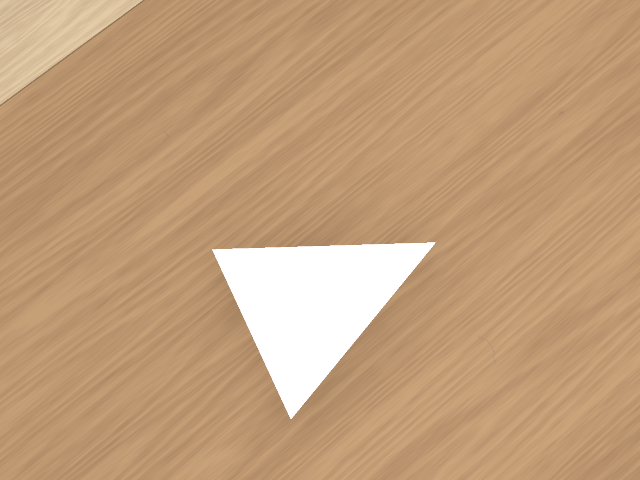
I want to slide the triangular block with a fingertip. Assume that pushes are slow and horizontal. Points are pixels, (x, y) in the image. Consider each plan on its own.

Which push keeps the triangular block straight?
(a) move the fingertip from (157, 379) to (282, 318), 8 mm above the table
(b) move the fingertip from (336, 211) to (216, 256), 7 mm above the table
(a)
